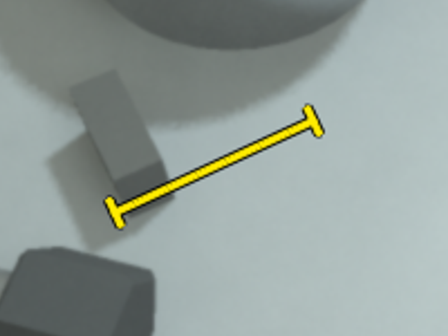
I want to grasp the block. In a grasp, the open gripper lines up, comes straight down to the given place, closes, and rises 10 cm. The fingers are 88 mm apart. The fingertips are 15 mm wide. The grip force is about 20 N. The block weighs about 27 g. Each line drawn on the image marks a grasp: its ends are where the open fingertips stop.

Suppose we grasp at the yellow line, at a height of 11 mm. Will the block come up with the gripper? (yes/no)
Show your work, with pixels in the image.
Open fingertips: (114, 212) and (313, 120)
Way in: clear.
The fingers overlap it by 19 mm from their tips.
They meet a corner or a slope.
That's too steep for friction to hold.
Answer: no
